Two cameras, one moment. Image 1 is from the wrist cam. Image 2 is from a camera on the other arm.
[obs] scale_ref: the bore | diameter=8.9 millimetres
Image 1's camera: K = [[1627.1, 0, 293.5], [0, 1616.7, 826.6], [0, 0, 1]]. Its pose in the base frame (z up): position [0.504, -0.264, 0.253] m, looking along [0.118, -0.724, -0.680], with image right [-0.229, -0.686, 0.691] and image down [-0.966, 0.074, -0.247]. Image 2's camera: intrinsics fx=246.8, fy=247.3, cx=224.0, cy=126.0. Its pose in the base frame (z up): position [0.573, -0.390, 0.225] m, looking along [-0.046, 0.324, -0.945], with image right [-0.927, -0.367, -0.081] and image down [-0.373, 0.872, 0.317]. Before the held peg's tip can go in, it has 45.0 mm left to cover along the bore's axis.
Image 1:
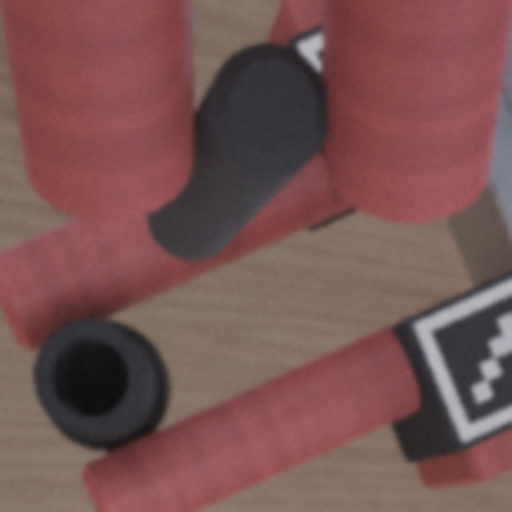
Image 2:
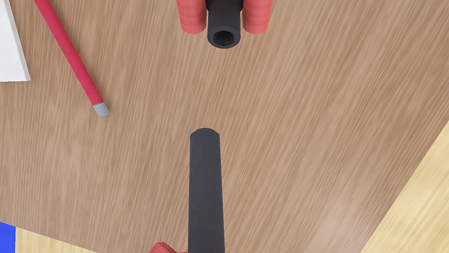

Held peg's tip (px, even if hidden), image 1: (189, 216)
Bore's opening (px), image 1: (90, 377)
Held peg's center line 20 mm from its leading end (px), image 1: (222, 173)
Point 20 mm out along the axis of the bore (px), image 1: (70, 366)
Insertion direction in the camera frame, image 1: [-0.02, -0.21, 0.98]
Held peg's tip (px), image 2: (204, 132)
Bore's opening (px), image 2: (223, 38)
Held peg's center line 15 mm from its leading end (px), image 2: (205, 188)
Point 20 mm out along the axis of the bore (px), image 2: (223, 83)
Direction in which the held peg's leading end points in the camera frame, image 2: [-0.05, -0.87, 0.49]
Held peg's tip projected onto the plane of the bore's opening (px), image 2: (210, 3)
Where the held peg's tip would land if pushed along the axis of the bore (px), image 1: (206, 278)
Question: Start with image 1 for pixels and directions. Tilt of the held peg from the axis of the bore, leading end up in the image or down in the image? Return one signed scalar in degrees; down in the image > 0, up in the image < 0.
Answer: 0.4
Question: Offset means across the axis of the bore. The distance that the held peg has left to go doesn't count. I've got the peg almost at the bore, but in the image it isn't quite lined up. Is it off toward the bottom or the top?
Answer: top
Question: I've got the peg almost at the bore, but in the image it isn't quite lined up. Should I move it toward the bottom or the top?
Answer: bottom
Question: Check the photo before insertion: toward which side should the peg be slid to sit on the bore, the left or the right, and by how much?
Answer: The left, 14 mm
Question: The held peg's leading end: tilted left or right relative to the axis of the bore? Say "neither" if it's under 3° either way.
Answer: Left
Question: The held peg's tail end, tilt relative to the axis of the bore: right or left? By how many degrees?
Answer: Right, 9.4°
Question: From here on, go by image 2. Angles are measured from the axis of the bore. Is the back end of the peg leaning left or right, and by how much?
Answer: Right, 3.0°
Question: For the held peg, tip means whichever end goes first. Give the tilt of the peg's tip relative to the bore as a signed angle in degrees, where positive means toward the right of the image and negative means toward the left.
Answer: -3.0°
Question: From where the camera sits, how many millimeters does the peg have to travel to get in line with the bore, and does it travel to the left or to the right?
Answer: 5 mm, to the right
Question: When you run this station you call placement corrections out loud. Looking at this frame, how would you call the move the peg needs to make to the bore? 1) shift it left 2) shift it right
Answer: 2
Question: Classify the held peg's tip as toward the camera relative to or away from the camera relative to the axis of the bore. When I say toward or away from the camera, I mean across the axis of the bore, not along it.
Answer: Toward
